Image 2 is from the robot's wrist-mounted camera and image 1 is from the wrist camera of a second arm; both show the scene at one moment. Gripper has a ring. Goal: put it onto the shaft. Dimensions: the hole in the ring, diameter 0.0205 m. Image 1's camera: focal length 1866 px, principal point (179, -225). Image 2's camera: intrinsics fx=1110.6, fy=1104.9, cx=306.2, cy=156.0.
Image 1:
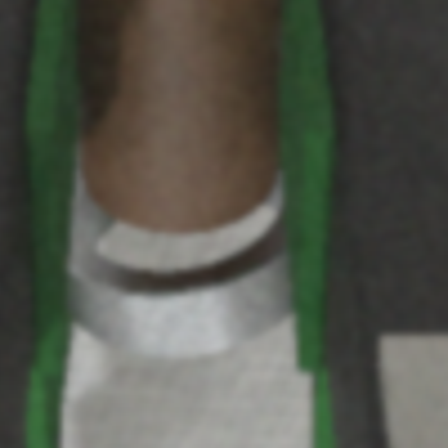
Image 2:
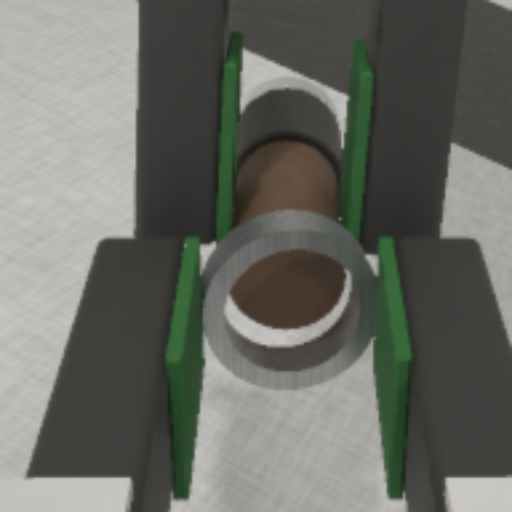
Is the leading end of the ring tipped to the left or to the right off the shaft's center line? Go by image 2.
Left
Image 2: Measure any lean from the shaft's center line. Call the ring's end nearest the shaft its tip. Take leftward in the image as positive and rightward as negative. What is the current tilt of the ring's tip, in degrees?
8°
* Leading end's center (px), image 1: (179, 197)
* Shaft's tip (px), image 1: (179, 167)
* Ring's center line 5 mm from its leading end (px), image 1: (187, 237)
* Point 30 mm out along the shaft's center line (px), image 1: (180, 396)
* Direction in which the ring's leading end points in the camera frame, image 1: [-0.15, -0.88, -0.44]
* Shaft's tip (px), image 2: (285, 276)
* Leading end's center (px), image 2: (285, 288)
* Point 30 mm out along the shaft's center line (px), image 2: (285, 378)
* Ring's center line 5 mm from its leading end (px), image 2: (290, 303)
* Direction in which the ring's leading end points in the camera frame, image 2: [-0.16, -0.34, 0.93]
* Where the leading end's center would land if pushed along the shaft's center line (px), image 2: (286, 277)
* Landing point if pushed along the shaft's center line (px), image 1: (179, 166)
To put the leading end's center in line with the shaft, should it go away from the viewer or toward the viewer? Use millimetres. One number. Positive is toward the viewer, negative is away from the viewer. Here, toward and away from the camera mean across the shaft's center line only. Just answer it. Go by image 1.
0.2
